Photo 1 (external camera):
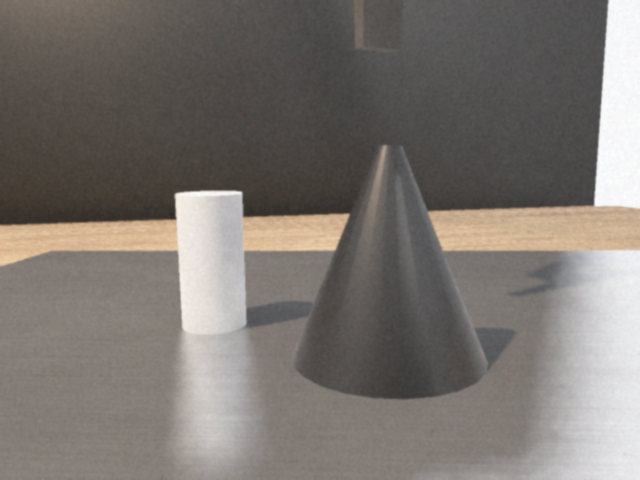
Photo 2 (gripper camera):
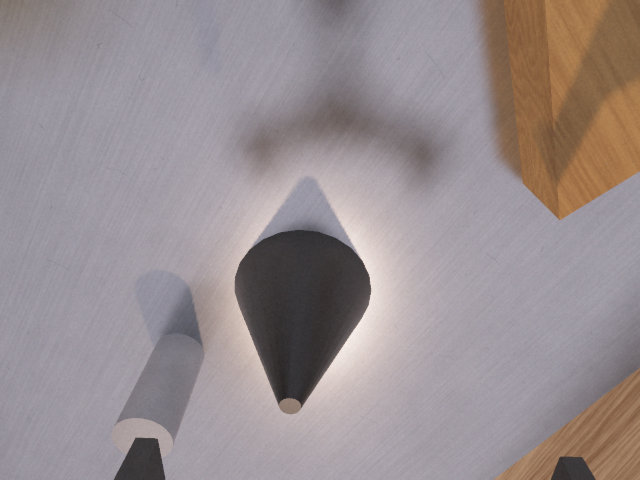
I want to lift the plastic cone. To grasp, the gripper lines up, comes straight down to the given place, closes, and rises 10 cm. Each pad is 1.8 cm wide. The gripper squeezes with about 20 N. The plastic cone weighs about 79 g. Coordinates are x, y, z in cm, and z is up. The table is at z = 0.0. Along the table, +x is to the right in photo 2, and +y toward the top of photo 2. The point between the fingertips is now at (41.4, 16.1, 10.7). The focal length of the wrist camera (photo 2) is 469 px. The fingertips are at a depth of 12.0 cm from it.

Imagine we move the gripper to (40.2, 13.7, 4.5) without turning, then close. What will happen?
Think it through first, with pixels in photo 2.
Open fingertips: (192, 365) and (441, 375)
Their height above the table: 4.5 cm
Way in: clear.
The fingers overlap it by 2.5 cm from their tips.
Width at the pads: 2.7 cm
Once gripped, the pads press on it about 20° from head-on.
Weight: about 79 g
Center of mass: (299, 316), 0.5 cm horizontally from the middle of where it's gripped
The pads can hold that.
Answer: It's held firmly, and lifts cleanly.
